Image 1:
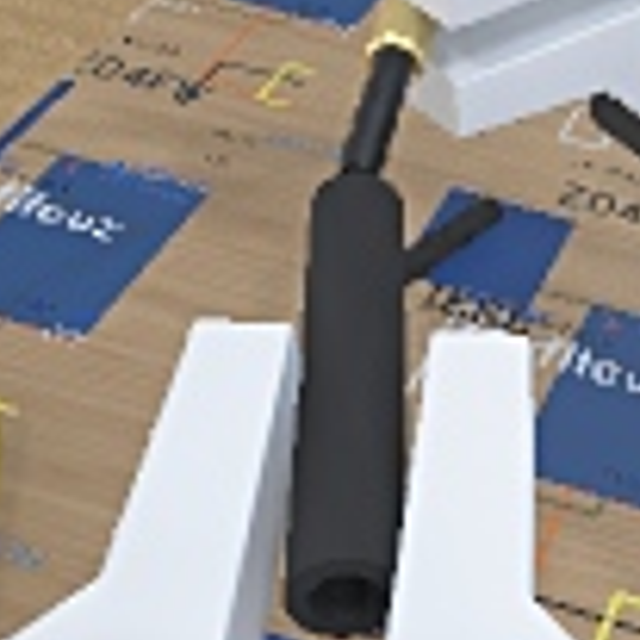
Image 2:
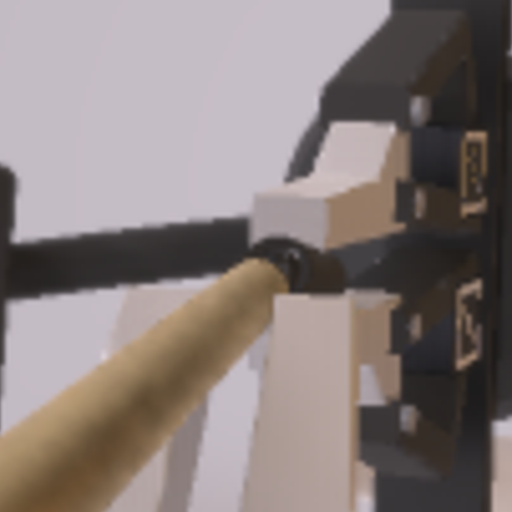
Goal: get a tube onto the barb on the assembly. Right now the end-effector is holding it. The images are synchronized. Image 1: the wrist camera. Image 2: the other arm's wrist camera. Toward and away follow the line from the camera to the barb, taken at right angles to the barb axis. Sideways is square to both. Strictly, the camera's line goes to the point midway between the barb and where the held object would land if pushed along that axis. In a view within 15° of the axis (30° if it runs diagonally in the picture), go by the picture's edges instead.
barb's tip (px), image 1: (356, 181)
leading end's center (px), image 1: (357, 207)
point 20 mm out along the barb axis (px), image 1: (312, 315)
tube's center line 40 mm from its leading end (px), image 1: (347, 538)
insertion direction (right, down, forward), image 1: [0.01, -0.59, 0.81]
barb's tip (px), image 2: (287, 263)
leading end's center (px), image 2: (277, 269)
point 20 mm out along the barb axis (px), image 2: (308, 244)
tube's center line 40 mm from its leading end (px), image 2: (316, 278)
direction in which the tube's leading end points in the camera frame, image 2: [0.01, -0.09, -1.00]
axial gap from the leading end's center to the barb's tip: 7.1 mm
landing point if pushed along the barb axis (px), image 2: (268, 276)
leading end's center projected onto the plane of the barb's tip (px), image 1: (371, 163)

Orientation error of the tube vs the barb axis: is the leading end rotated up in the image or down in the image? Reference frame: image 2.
up

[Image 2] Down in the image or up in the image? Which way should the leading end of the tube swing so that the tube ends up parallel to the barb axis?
down

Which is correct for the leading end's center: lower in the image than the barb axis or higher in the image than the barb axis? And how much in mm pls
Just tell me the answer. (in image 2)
lower, 1.6 mm

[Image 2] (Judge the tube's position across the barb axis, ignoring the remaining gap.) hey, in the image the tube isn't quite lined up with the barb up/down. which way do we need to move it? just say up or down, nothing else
up

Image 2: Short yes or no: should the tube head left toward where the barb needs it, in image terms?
No
